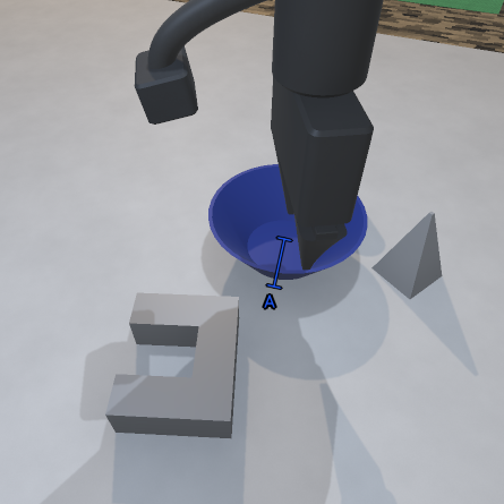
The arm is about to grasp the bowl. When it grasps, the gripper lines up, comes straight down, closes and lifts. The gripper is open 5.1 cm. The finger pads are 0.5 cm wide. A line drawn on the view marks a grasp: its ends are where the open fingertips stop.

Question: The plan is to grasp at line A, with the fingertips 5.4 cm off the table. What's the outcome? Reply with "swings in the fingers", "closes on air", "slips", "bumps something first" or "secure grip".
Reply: closes on air
